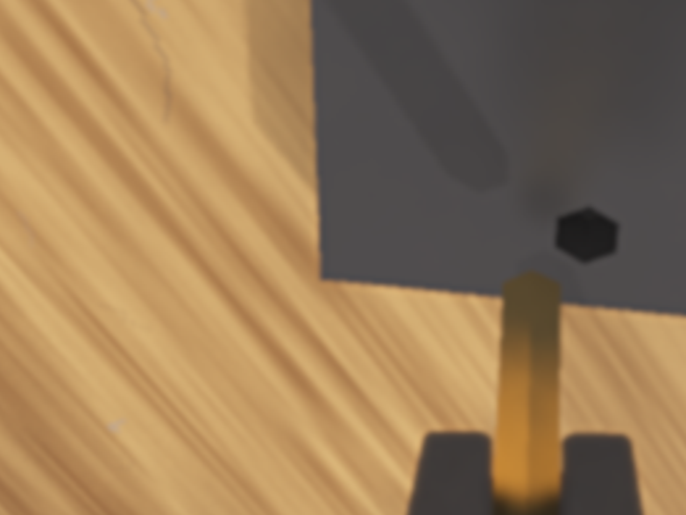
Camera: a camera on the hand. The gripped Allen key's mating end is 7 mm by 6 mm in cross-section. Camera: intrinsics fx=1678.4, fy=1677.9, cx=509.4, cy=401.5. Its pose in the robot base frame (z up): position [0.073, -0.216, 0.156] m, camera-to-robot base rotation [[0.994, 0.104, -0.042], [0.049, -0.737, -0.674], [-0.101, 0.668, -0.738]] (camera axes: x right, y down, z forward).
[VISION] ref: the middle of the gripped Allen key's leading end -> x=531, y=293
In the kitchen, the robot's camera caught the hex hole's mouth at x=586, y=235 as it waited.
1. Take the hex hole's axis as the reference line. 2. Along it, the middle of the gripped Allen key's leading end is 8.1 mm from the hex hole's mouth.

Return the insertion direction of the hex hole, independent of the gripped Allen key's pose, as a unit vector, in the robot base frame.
[0.00, 0.00, -1.00]

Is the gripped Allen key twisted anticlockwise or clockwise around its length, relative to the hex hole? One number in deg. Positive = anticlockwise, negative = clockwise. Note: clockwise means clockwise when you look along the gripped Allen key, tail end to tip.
3

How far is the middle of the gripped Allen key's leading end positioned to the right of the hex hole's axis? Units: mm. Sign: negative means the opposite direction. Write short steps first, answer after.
Tip at x=531, y=293, hex hole at x=586, y=235
Gap along the axis ≈ 8.1 mm
Pushed straight in, it lands at x=538, y=246
Its miss has a component of 46.4 px to the left
Scale that way ≈ 9.32 px/mm
Offset = 46.4 / 9.32 = 5.0 mm
Answer: -5.0

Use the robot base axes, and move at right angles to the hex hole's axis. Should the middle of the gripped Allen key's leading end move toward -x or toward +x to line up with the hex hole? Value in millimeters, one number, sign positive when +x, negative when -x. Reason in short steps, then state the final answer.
Move to the right ≈ 5.0 mm, along [1.00, -0.03, 0.00]
Move further from the camera ≈ -2.3 mm, along [-0.03, -1.00, 0.00]
x: 5.0 × 1.0 + -2.3 × -0.03 = 5.1 mm
Answer: 5.1

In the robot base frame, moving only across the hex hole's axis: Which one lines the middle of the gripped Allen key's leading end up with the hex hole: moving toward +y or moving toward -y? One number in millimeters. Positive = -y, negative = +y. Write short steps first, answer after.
Move to the right ≈ 5.0 mm, along [1.00, -0.03, 0.00]
Move further from the camera ≈ -2.3 mm, along [-0.03, -1.00, 0.00]
y: 5.0 × -0.03 + -2.3 × -1.0 = 2.2 mm
Answer: -2.2

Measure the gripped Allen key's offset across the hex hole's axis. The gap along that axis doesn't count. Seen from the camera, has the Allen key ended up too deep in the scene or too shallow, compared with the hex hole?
Too deep

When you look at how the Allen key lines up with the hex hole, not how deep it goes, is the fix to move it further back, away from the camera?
No

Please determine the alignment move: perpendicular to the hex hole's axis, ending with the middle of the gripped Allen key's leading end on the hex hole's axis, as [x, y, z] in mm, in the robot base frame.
[5.1, 2.1, 0.0]

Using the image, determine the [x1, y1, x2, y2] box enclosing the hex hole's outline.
[554, 207, 619, 263]

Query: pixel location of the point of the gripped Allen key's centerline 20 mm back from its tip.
x=528, y=424

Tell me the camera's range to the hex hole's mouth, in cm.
18.0 cm

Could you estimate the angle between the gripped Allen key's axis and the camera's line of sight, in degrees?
39

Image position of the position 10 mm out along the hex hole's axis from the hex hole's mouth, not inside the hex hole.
x=580, y=293

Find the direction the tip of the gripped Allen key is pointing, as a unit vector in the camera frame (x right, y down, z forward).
[0.02, -0.67, 0.74]

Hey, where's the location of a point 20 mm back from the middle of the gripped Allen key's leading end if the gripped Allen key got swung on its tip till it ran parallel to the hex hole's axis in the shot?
x=512, y=423
